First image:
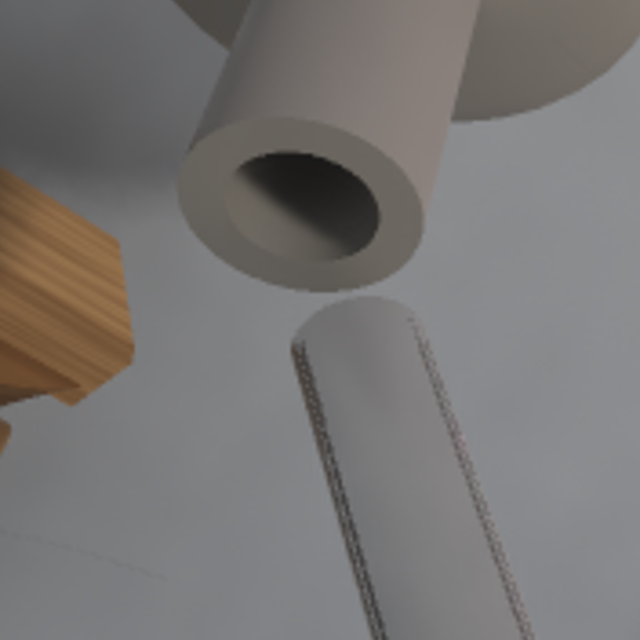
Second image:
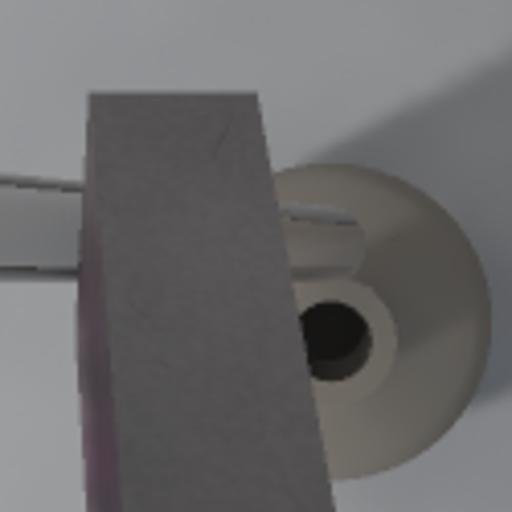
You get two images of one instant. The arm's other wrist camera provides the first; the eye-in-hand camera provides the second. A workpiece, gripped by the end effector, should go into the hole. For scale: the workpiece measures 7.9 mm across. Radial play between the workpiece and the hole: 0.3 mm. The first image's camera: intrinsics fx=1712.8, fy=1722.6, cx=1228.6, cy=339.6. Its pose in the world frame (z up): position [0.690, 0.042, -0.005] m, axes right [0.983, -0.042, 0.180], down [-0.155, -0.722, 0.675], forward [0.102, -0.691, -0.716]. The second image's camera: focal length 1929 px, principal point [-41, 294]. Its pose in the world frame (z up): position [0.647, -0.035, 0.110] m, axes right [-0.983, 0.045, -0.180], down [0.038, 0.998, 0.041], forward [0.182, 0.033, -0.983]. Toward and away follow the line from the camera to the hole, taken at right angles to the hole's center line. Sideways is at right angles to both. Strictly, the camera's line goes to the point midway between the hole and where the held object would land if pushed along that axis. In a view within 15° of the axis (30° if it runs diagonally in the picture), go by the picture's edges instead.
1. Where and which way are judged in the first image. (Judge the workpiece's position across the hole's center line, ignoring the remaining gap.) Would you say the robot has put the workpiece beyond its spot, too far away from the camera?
Yes

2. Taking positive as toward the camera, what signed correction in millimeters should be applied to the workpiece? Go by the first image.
+8.7 mm

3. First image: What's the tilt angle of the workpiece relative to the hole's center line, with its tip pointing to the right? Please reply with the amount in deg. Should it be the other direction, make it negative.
-18

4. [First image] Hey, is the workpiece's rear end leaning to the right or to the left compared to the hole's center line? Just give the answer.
right
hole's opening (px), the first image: [303, 208]
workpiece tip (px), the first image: [360, 345]
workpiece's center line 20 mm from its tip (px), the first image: [429, 560]
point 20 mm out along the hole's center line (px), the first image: [225, 443]
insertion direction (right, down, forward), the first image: [-0.18, -0.67, 0.72]
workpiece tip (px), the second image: [329, 245]
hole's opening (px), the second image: [330, 341]
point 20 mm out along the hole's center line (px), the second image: [332, 355]
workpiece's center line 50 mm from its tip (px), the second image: [120, 234]
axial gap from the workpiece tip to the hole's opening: 0.15 cm
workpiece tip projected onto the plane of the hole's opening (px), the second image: [329, 244]
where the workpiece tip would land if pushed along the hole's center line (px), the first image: [364, 329]

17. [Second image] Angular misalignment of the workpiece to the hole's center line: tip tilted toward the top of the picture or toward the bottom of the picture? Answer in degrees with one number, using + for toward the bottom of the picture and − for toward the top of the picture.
+2

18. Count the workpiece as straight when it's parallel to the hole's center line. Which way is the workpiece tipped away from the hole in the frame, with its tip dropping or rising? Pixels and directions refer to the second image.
dropping
